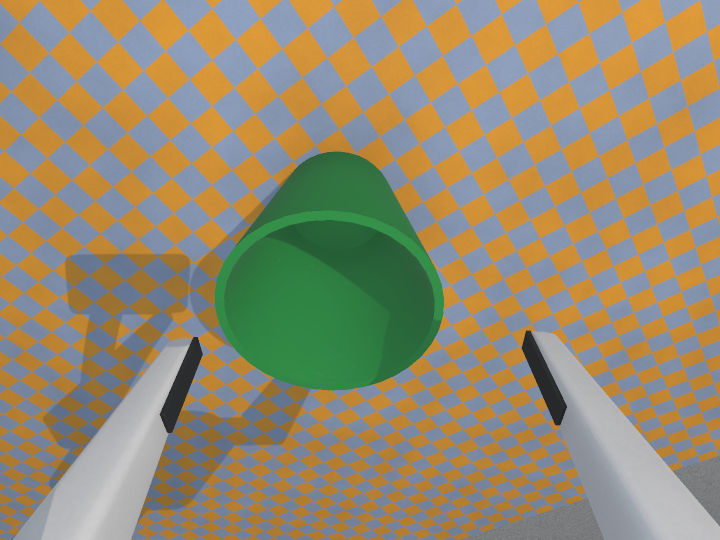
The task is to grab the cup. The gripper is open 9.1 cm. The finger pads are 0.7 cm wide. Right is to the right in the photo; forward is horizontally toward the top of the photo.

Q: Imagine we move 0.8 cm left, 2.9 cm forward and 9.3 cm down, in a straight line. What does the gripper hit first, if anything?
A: Nothing

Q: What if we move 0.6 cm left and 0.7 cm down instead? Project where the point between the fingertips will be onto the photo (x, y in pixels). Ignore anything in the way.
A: (339, 326)

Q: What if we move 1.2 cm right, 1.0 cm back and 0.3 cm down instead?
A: (402, 360)

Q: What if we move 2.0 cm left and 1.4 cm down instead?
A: (297, 310)

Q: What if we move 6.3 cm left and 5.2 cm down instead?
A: (193, 248)
